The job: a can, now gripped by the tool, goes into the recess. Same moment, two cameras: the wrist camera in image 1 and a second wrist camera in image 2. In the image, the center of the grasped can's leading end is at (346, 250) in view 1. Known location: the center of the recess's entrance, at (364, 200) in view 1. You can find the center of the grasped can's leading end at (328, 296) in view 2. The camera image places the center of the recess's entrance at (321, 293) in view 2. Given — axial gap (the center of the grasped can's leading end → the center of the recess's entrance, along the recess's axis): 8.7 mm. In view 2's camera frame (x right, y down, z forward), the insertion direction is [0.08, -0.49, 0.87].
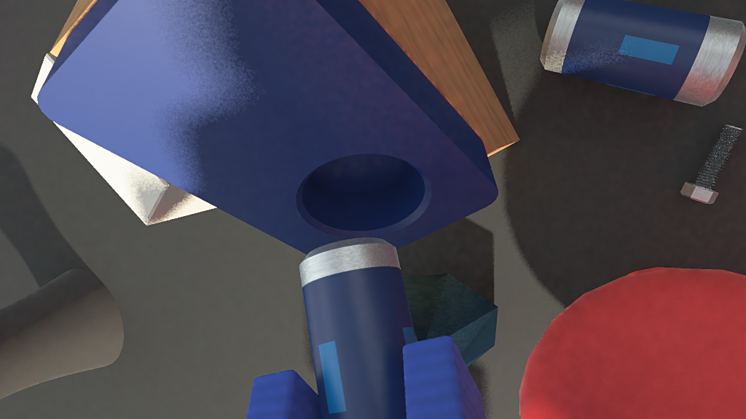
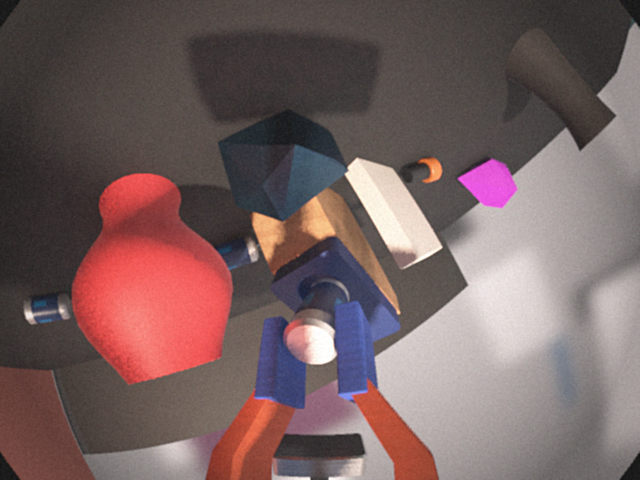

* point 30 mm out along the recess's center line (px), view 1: (375, 324)
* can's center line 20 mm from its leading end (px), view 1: (362, 339)
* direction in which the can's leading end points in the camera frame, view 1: [-0.19, -0.93, 0.31]
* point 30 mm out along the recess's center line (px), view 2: (317, 333)
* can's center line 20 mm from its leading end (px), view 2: (322, 313)
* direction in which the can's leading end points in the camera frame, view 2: [0.19, -0.19, 0.96]
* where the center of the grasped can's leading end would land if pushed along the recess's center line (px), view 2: (329, 285)
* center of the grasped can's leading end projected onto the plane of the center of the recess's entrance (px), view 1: (344, 219)
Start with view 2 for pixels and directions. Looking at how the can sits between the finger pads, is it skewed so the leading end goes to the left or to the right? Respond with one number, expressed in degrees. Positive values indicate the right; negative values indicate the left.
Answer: -0.2
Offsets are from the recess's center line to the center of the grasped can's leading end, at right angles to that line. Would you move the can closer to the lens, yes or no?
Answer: No
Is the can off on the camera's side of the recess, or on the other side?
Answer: the camera's side
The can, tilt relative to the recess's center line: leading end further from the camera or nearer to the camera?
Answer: further
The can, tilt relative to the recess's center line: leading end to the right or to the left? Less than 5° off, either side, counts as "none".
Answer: right
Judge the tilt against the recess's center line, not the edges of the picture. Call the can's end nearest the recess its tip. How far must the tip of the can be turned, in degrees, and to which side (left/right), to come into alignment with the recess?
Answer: 7.6 degrees, left
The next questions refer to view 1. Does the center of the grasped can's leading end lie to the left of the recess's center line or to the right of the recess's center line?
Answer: left
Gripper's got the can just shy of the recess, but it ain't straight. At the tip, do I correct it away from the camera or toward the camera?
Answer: Away
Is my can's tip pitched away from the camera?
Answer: No.
